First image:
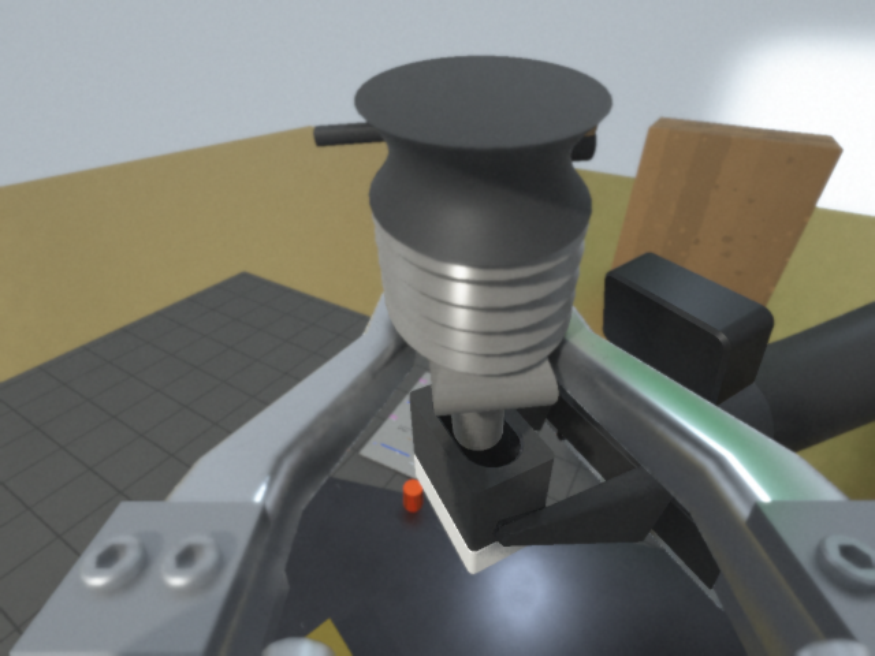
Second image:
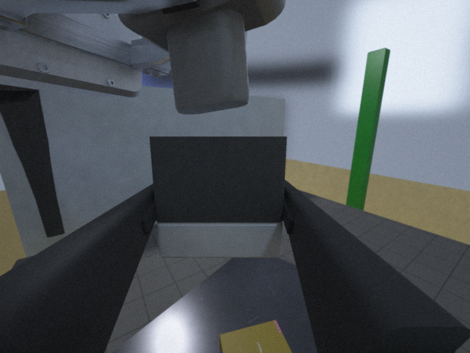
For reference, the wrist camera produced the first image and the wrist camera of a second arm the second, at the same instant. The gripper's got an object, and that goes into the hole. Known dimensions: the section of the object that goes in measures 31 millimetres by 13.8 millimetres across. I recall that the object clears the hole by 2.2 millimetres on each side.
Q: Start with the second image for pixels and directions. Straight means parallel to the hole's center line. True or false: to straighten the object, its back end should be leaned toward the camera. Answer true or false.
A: true
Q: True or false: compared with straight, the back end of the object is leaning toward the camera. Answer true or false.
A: false
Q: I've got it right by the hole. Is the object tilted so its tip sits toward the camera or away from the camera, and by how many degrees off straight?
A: Tip toward the camera, 4.0°
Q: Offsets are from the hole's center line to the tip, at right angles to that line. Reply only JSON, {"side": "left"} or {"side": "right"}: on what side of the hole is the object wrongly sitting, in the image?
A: {"side": "left"}
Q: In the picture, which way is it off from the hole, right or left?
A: left
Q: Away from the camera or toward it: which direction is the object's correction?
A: Toward the camera.
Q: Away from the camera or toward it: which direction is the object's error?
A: Away from the camera.
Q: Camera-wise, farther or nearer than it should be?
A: Farther
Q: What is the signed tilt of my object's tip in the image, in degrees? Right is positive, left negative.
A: 4.5°
